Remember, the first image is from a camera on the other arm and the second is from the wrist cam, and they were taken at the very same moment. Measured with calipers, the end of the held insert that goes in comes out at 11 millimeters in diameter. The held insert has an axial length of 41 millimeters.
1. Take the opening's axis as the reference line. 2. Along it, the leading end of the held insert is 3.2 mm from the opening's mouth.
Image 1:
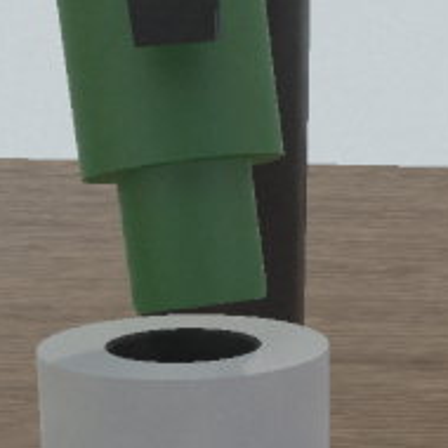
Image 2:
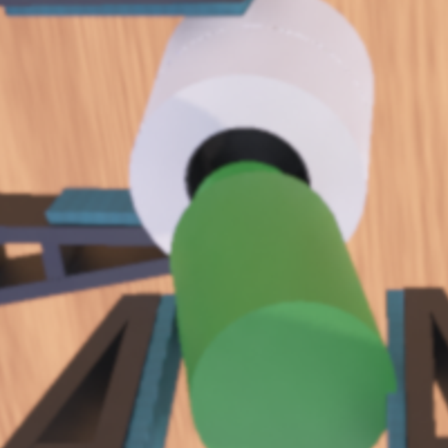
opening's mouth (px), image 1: (183, 344)
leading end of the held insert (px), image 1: (200, 306)
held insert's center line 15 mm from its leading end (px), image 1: (176, 119)
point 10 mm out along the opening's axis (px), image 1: (179, 222)
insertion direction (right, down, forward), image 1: [0.01, 0.94, 0.34]
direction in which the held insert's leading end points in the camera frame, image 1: [0.13, 0.98, 0.14]
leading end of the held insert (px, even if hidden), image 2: (246, 212)
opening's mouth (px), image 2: (247, 183)
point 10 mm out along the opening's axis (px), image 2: (238, 232)
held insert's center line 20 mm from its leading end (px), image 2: (266, 291)
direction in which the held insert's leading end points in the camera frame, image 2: [-0.16, -0.41, 0.90]
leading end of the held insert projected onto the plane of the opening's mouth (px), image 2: (249, 197)
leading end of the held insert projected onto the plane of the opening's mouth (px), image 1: (201, 344)
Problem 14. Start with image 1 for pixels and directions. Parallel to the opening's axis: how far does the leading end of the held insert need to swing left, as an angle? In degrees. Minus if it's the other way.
6
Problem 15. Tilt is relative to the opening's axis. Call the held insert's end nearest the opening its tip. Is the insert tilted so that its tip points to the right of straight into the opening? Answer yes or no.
yes
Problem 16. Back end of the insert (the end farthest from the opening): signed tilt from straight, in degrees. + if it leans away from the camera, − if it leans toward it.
12°
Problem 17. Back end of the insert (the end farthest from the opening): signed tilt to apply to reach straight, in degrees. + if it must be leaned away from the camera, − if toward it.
-12°
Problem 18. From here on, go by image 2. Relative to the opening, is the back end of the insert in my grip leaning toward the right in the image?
Yes
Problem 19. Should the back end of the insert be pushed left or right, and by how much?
Left, 9°
